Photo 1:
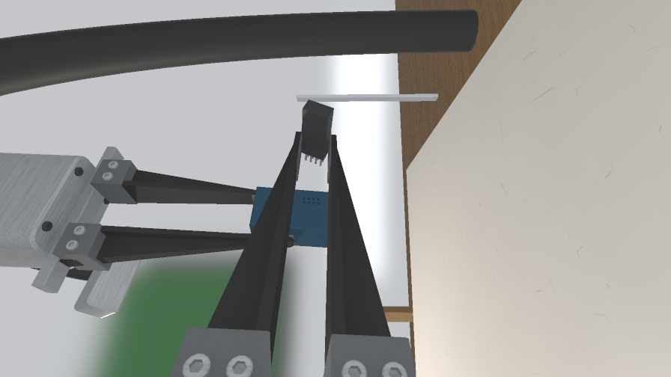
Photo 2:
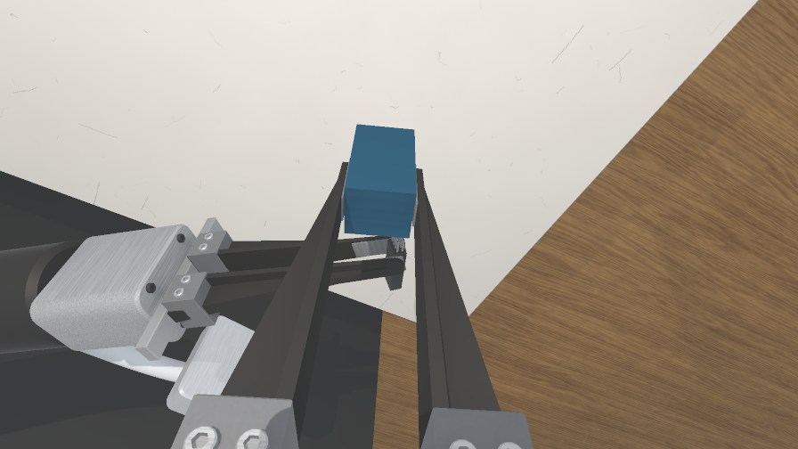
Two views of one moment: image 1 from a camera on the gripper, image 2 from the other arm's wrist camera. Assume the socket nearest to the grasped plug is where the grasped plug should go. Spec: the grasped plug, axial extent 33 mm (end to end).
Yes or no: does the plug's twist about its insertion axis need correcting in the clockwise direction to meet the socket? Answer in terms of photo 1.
No
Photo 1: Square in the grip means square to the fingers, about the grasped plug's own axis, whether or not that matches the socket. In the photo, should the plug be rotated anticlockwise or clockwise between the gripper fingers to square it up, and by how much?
It should be rotated 19.6° anticlockwise between the fingers.
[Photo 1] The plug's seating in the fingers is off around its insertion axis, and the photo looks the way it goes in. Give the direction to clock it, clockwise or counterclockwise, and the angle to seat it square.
counterclockwise, 19.6°
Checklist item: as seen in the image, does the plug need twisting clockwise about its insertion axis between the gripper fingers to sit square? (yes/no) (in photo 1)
No
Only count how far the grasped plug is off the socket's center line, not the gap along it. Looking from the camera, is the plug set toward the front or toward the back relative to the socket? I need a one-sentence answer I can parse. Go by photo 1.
It is set toward the back.
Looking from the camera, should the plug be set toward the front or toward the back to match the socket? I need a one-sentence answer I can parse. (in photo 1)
It should be set toward the front.
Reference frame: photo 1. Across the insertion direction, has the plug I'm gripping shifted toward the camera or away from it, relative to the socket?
It has shifted away from the camera.
